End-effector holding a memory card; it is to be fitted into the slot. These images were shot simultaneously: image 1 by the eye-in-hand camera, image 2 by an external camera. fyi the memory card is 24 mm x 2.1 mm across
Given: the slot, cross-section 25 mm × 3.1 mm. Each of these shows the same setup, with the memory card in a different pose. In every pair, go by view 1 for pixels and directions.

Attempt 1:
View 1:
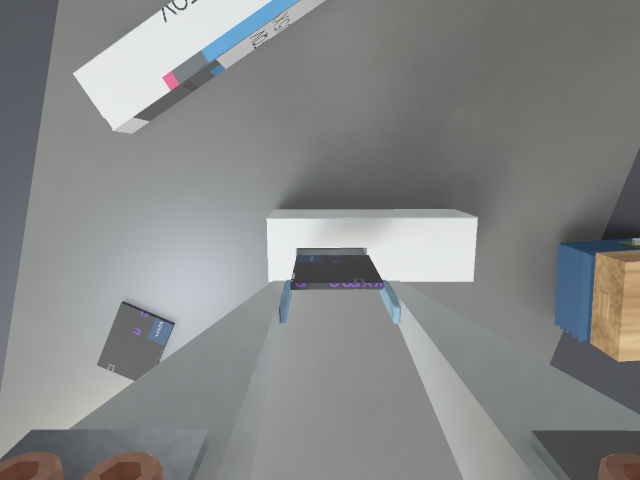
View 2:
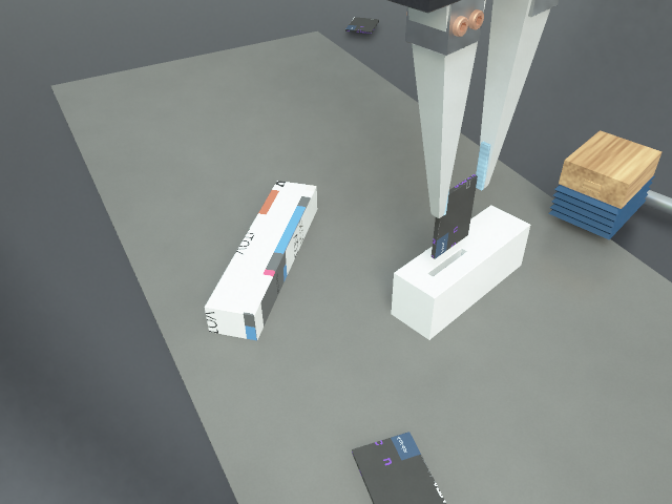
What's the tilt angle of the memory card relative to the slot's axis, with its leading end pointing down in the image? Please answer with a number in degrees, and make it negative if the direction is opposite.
0.0

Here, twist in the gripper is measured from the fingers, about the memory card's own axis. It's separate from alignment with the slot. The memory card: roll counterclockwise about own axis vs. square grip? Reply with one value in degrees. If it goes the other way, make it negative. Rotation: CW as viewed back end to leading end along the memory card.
0.0

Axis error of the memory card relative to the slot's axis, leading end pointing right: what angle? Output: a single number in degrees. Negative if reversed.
0.0

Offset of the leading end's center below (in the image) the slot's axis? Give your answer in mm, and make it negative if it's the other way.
0.0

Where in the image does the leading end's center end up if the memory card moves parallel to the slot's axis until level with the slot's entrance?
(331, 252)

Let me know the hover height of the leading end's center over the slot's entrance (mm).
9.0 mm

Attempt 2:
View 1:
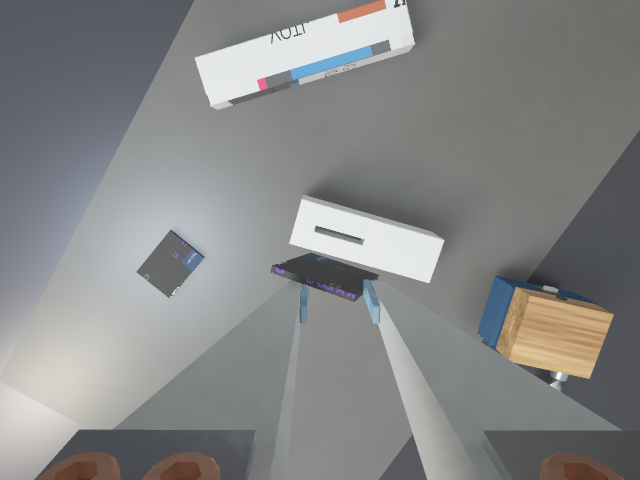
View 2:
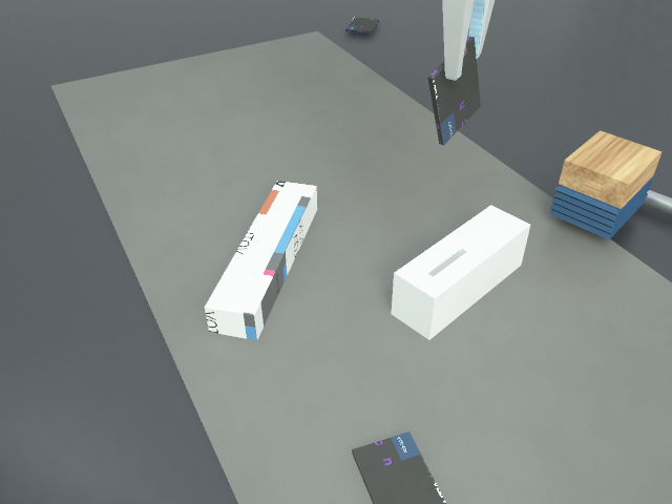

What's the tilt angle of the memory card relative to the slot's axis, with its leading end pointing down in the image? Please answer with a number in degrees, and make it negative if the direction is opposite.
5.5

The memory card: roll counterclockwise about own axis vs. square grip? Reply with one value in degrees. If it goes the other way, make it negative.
-15.6

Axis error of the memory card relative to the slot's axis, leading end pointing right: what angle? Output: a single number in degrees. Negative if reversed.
18.4

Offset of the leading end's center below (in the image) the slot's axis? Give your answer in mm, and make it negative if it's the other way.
-1.8

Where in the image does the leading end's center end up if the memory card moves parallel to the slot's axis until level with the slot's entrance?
(335, 231)

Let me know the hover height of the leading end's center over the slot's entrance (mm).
69.5 mm

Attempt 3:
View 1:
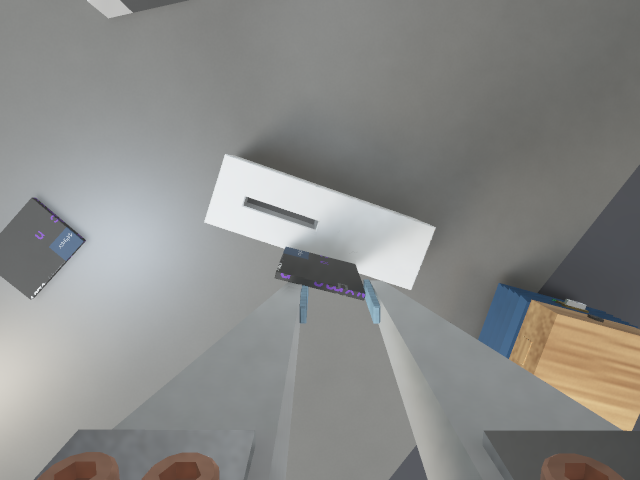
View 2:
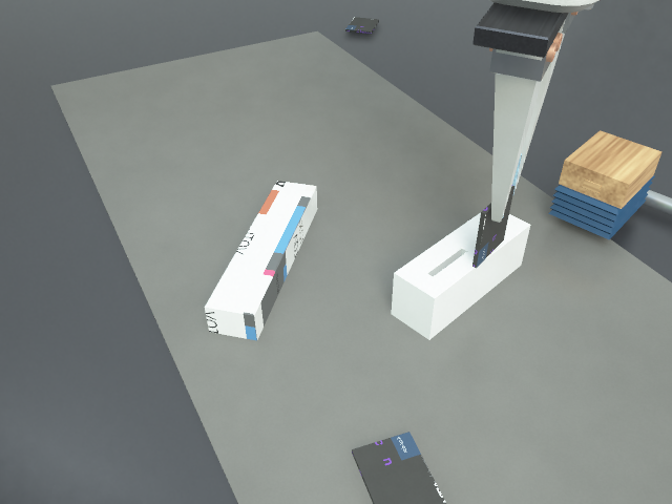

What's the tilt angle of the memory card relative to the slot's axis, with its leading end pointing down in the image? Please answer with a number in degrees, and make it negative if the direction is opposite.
-0.5

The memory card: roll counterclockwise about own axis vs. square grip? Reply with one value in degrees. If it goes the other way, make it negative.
-14.7

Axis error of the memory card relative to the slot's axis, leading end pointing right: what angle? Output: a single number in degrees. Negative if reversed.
3.8

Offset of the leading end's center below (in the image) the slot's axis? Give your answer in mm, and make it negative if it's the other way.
14.9

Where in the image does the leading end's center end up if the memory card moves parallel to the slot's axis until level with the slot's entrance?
(319, 257)

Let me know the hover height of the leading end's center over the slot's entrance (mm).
0.9 mm

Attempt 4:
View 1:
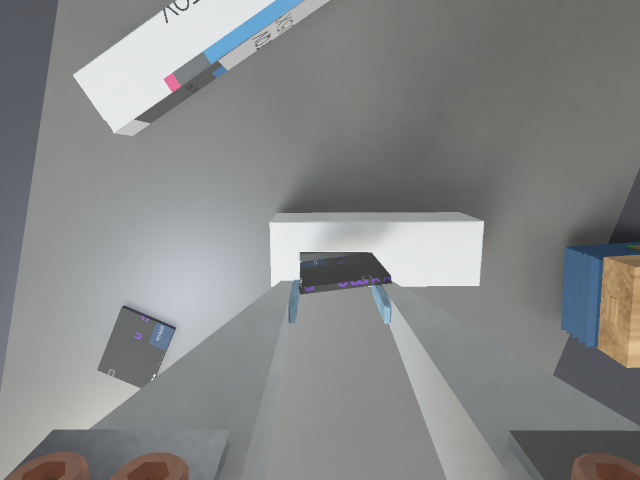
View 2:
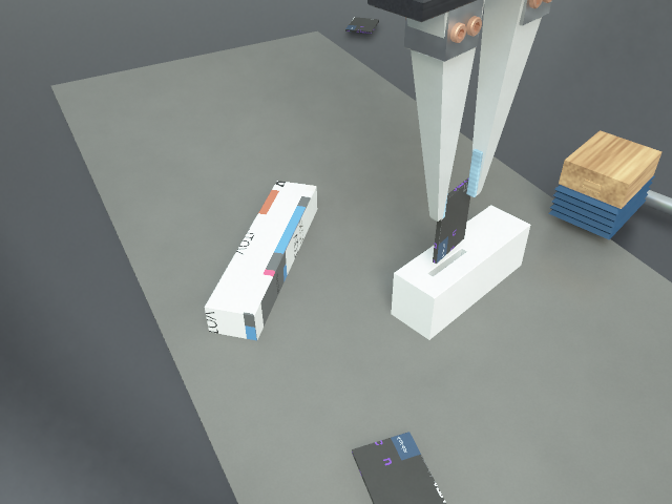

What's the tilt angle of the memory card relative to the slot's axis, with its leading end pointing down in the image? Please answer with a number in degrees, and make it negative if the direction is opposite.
1.5

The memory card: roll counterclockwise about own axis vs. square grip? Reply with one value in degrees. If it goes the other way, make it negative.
6.7

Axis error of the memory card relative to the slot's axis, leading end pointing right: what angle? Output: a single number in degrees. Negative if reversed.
-1.7

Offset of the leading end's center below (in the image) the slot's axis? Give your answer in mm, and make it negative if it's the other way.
-0.3

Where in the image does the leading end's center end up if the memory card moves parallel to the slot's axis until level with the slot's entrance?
(335, 255)

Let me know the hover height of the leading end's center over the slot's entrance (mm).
6.5 mm

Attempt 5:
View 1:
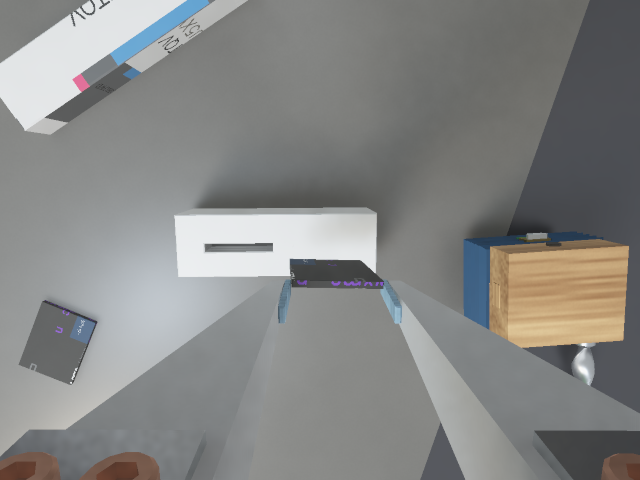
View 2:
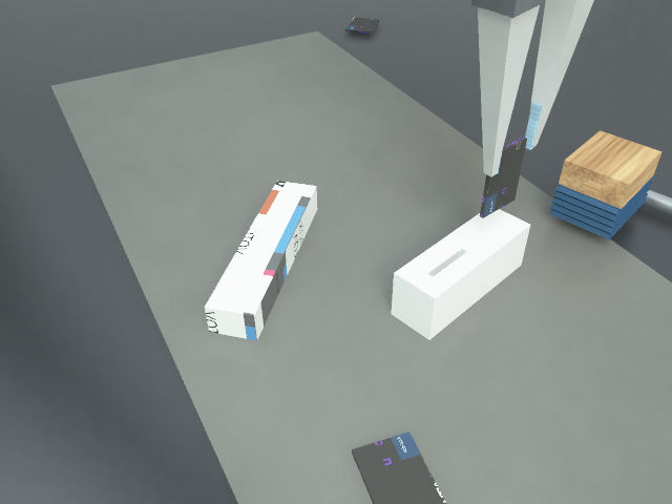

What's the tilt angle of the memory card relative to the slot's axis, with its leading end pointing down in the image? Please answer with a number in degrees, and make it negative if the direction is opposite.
2.0

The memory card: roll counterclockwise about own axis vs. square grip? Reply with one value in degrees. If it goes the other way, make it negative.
-2.3

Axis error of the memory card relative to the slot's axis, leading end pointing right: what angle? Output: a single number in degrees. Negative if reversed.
-2.9

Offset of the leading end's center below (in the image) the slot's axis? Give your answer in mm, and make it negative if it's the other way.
2.4

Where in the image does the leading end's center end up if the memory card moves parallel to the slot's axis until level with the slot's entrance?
(323, 253)

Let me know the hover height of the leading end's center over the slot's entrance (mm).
15.3 mm
